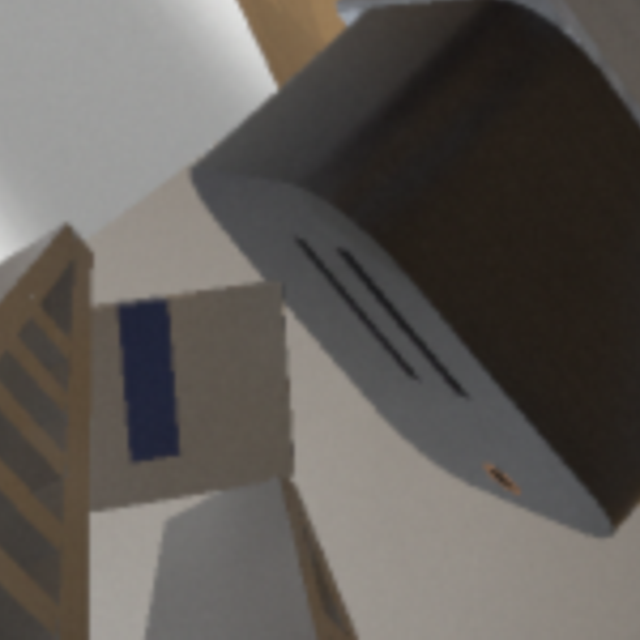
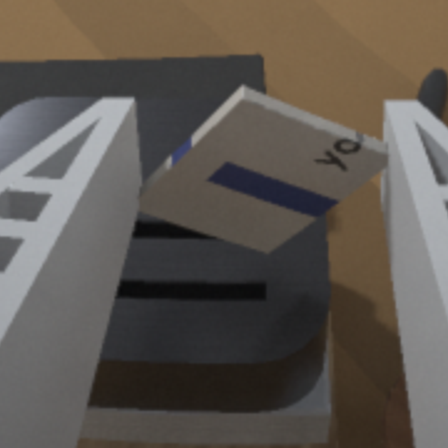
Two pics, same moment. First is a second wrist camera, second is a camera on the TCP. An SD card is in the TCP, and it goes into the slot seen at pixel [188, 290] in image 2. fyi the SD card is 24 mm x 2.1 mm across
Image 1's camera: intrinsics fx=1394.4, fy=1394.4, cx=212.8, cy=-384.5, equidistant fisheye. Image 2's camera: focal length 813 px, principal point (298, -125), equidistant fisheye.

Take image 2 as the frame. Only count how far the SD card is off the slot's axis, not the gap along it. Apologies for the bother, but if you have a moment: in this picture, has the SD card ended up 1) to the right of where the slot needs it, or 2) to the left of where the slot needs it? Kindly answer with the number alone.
1
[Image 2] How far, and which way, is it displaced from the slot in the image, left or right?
4.3 mm right
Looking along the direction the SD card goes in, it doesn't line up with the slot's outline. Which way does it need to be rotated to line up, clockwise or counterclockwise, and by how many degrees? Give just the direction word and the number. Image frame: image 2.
counterclockwise 2
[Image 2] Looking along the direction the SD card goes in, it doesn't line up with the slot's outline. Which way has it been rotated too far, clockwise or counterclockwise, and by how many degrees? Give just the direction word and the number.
clockwise 2
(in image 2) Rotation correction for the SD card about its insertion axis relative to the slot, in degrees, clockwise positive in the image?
-2
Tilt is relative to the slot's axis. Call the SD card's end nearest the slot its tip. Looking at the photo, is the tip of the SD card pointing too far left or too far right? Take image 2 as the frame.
It's pointing too far left.
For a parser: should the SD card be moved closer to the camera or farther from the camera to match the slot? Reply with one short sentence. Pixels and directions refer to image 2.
It should be moved closer to the camera.
